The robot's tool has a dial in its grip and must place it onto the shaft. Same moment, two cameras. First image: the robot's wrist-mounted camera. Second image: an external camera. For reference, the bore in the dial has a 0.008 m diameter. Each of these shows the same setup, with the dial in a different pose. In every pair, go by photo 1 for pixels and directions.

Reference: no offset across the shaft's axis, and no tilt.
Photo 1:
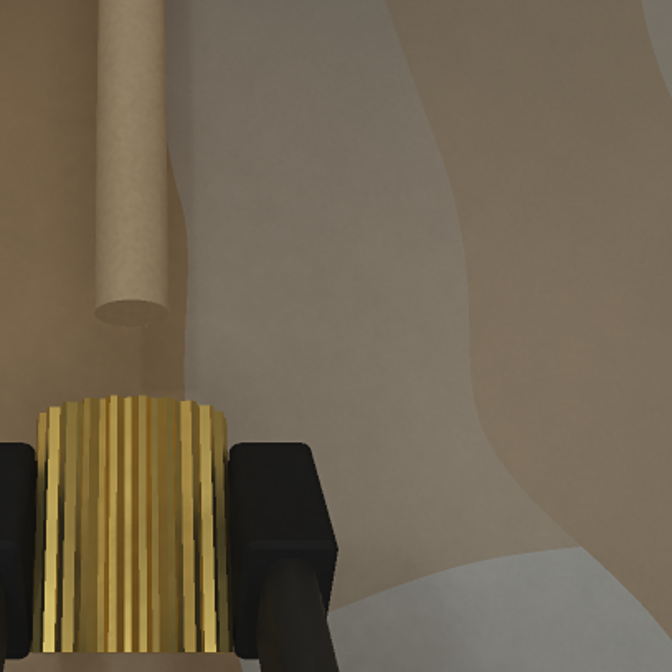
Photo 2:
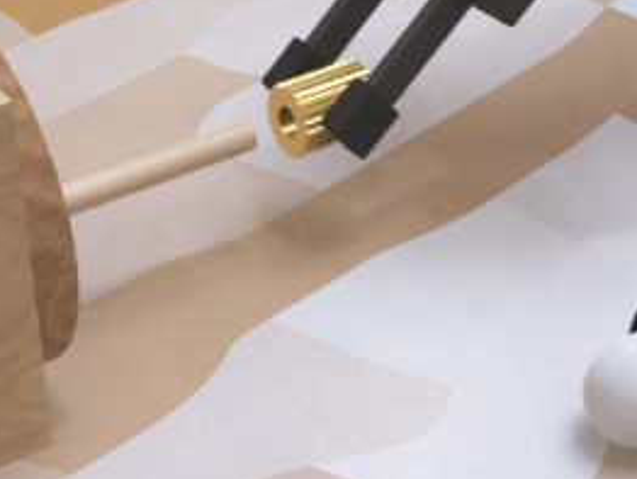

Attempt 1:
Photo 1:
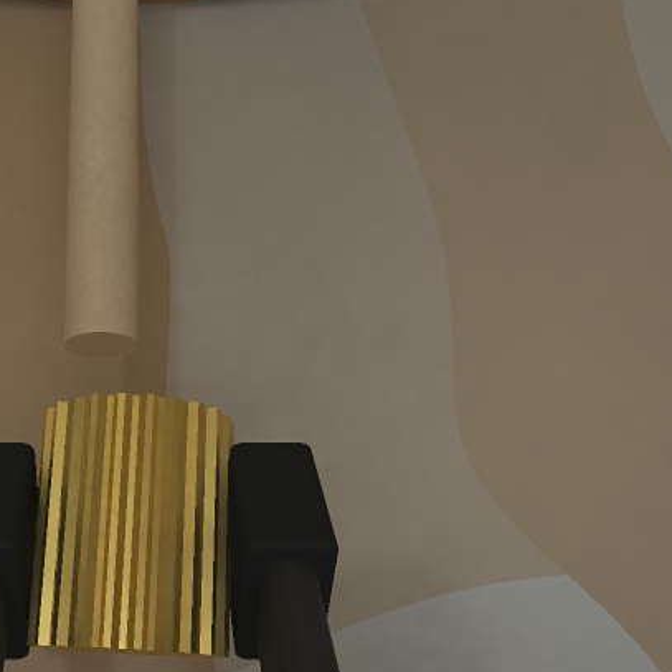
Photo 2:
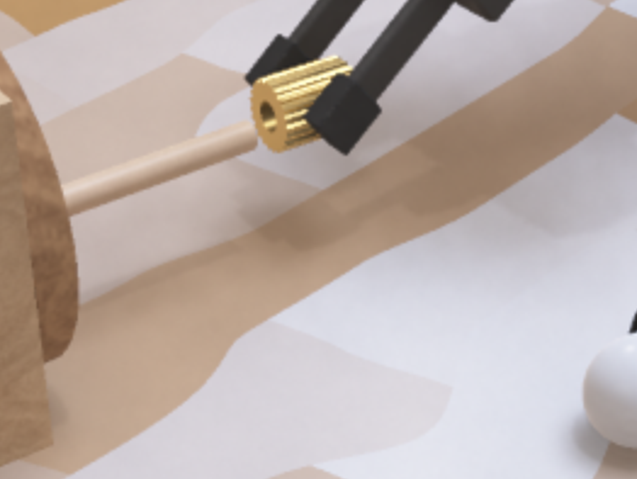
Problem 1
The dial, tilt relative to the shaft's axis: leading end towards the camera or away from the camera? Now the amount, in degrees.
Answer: 0°
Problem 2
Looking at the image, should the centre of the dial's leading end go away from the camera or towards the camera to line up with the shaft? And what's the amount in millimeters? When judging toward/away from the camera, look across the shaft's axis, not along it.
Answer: 0.8 mm away
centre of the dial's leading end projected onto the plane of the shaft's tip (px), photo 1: [138, 342]
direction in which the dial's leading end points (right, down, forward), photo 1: [0.05, -0.95, 0.31]
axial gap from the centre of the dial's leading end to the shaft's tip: 8.3 mm

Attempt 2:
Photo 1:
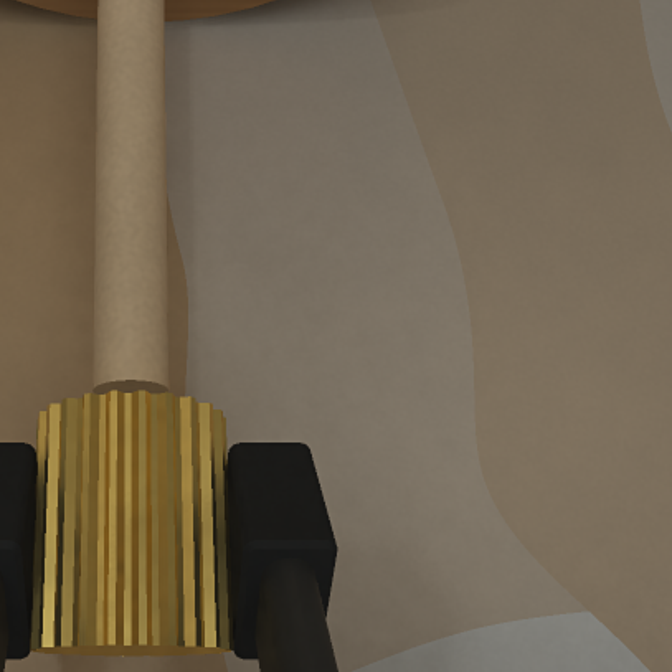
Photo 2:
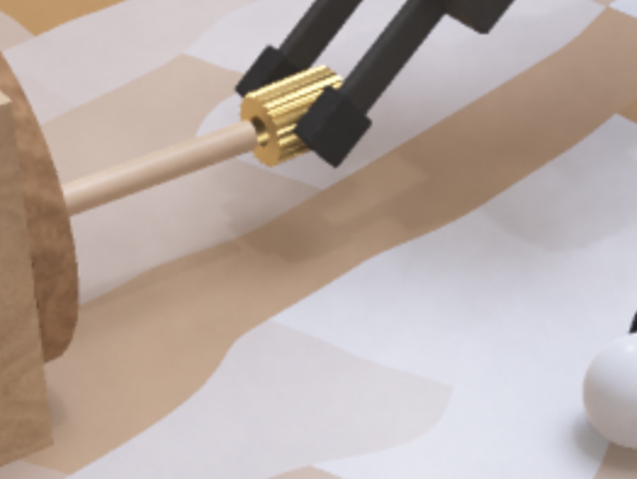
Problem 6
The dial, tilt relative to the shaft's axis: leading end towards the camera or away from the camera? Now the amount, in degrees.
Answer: 3° away
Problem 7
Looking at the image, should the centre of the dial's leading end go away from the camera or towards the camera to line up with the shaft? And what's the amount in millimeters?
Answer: 0.0 mm
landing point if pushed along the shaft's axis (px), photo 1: [131, 391]
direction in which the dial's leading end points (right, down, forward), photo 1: [0.00, -0.94, 0.33]
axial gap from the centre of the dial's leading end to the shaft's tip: 3.1 mm

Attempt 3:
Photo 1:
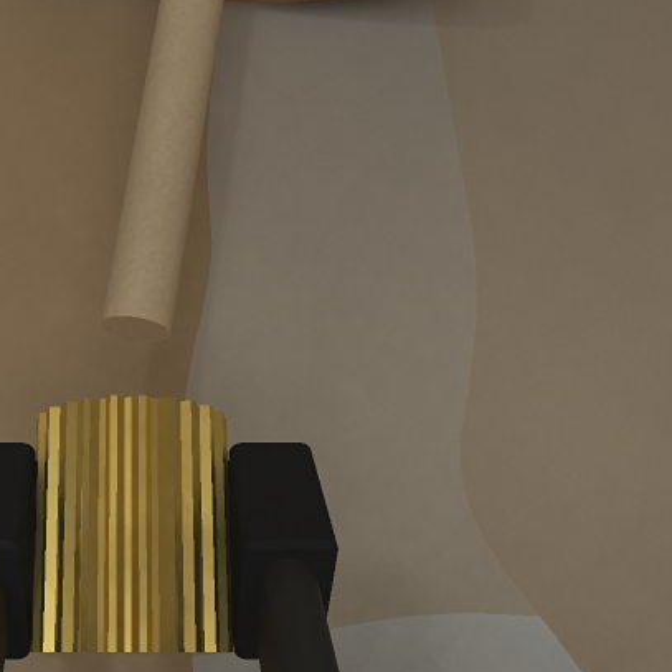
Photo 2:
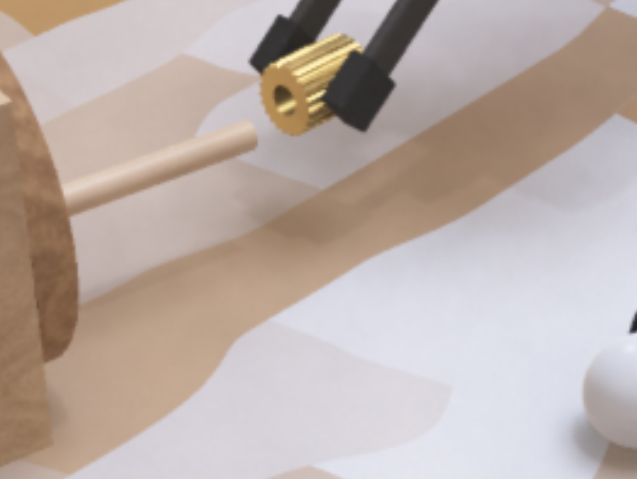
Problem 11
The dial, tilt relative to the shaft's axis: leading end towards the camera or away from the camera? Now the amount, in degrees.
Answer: 1° away
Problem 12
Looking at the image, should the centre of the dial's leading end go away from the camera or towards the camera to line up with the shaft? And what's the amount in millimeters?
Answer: 5.3 mm away
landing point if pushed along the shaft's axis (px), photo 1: [149, 314]
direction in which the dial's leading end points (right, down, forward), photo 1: [0.00, -0.96, 0.29]
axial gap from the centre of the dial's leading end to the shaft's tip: 11.5 mm

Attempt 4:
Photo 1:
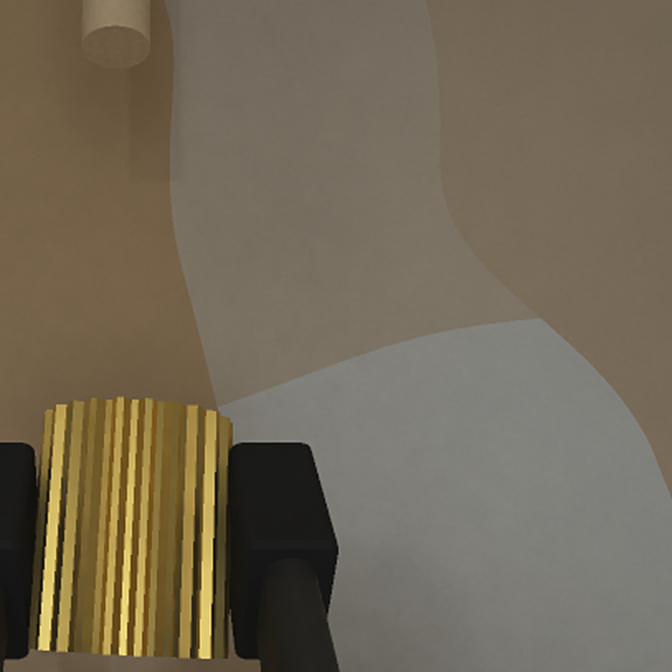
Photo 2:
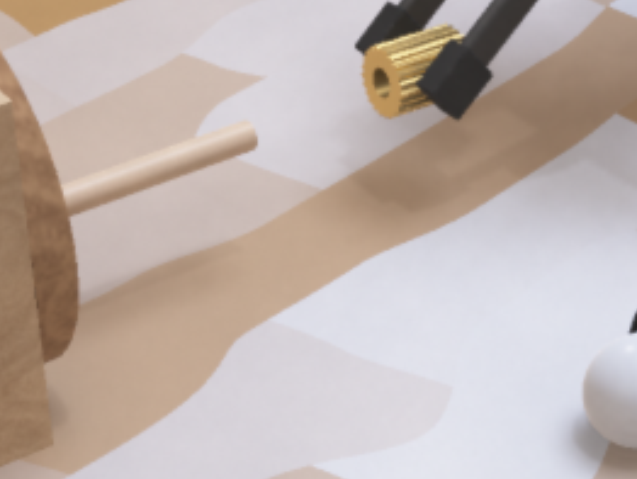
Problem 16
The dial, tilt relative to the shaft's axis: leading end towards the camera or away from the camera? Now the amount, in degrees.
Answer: 0°
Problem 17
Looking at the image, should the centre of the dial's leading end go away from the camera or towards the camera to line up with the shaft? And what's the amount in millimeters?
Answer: 0.2 mm towards
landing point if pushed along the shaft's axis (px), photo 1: [137, 49]
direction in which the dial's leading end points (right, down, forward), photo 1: [0.05, -0.96, 0.26]
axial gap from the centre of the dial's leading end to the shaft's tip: 42.5 mm

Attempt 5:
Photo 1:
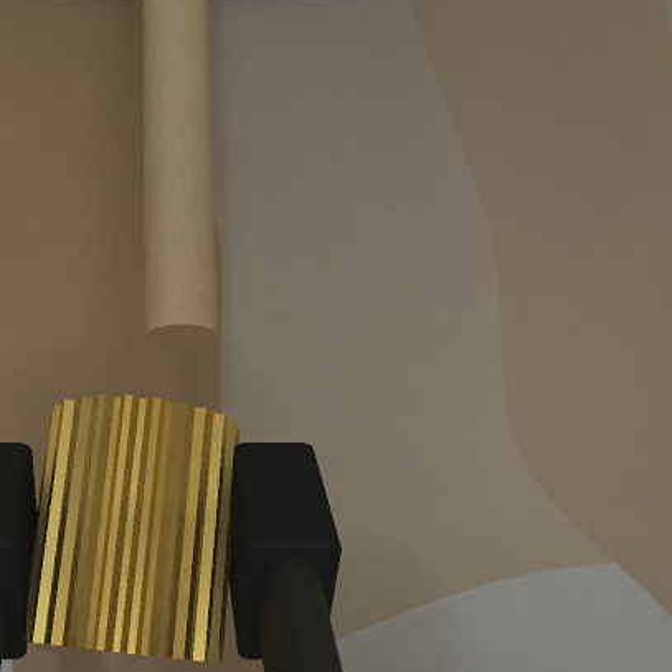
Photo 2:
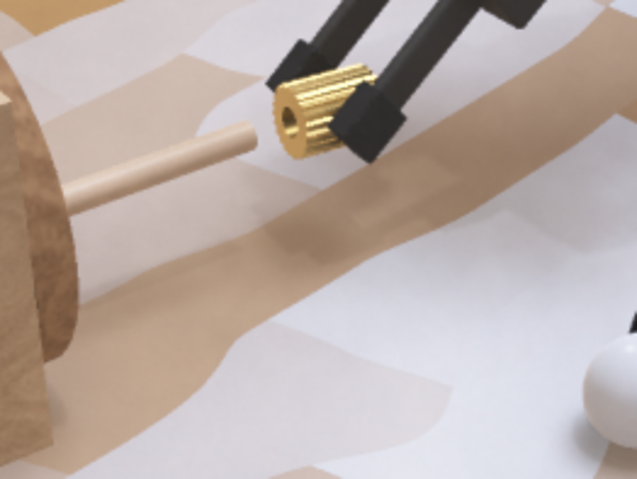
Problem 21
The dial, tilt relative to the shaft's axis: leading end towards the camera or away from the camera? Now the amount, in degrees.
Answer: 0°
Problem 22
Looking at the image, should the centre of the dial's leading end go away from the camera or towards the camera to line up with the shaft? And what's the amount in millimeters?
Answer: 2.1 mm away
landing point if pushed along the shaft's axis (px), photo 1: [144, 330]
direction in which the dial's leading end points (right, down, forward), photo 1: [0.11, -0.96, 0.28]
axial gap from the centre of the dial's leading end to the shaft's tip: 9.6 mm
